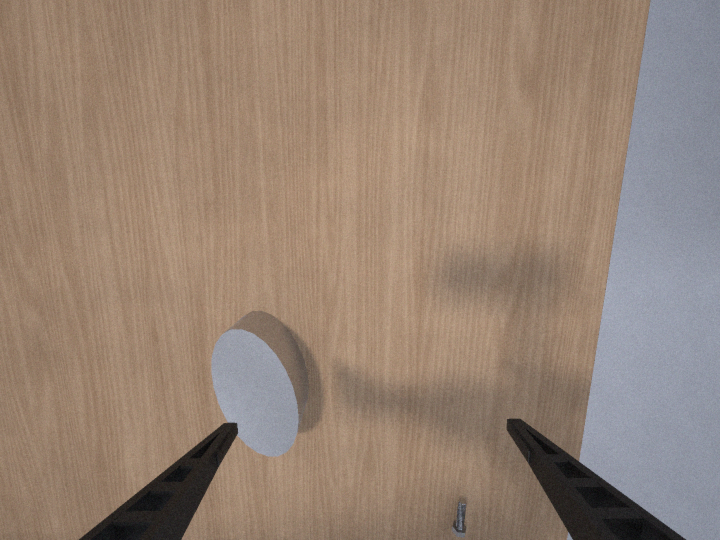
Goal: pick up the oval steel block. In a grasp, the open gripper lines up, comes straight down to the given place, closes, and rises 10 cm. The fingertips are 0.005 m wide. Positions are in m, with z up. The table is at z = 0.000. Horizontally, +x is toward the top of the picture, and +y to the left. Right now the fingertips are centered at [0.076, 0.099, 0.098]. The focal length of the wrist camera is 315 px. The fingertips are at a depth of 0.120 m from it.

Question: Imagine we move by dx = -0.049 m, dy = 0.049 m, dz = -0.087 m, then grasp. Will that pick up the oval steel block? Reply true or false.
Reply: false
